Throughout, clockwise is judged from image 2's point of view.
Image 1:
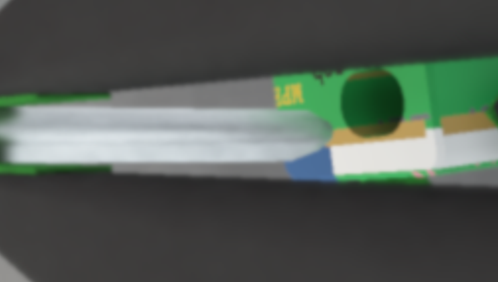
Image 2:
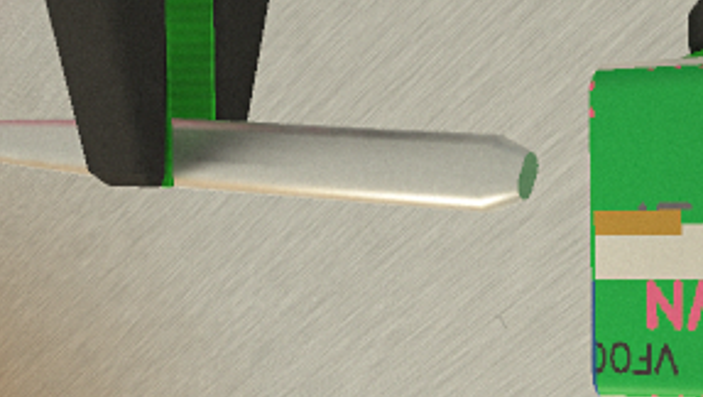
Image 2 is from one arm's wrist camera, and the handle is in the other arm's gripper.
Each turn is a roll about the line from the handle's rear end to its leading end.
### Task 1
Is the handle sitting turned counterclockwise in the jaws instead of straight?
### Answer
no
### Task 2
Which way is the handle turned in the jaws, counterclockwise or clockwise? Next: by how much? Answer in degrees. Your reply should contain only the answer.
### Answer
clockwise, 28.0 degrees
